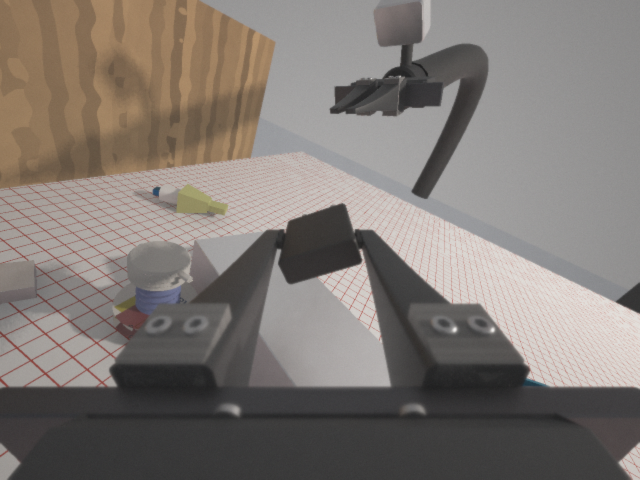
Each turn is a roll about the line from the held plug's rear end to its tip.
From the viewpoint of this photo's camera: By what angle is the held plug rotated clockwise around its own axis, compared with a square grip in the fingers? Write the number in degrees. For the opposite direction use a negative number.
-19
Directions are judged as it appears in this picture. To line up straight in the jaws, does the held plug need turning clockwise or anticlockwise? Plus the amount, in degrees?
19 degrees clockwise
